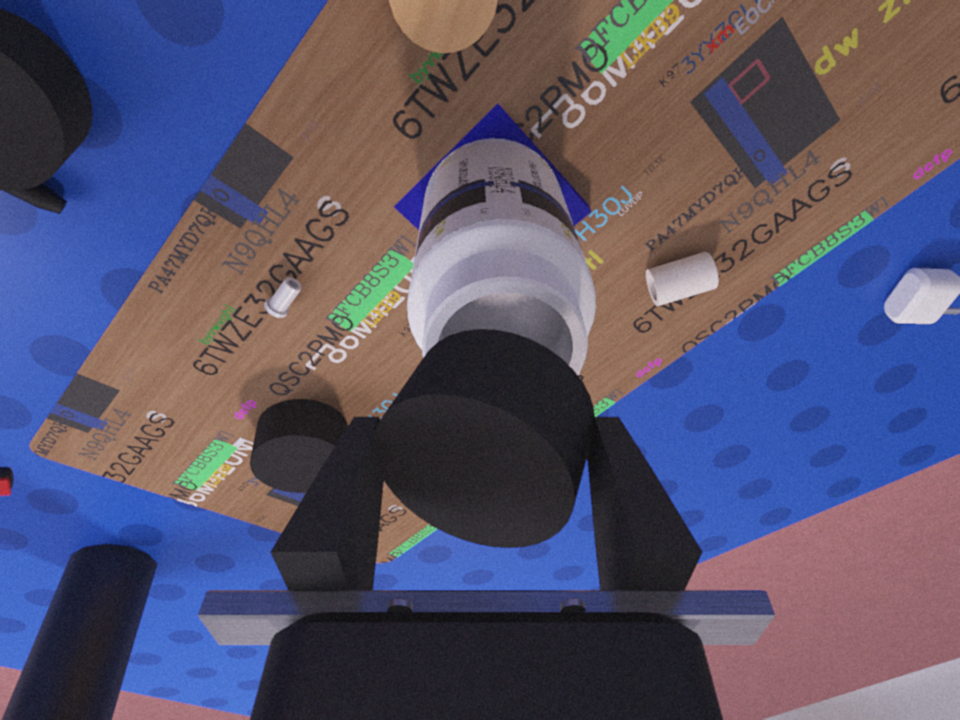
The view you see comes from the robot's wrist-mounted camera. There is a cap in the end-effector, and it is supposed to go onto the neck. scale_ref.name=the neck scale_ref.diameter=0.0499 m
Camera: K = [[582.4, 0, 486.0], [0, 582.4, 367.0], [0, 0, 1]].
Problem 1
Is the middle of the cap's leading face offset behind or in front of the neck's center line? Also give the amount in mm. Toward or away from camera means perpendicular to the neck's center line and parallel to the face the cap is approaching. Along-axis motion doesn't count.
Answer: behind, 7.7 mm

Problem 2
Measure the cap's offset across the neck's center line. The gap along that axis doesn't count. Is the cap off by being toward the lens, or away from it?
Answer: Away from the lens, 7.7 mm.

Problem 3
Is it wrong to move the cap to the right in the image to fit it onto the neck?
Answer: No

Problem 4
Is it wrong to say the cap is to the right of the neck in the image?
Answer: Yes

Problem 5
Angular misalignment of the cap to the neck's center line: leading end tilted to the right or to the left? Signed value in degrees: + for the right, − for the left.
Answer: 20
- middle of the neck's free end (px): (505, 352)
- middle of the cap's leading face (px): (502, 407)
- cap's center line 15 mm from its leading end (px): (485, 442)
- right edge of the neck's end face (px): (584, 346)
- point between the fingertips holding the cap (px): (486, 435)
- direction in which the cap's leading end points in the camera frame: [0.31, -0.58, 0.75]
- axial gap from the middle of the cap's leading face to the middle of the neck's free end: 16.1 mm
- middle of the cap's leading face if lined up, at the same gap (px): (507, 385)
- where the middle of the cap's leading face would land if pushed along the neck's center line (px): (499, 373)
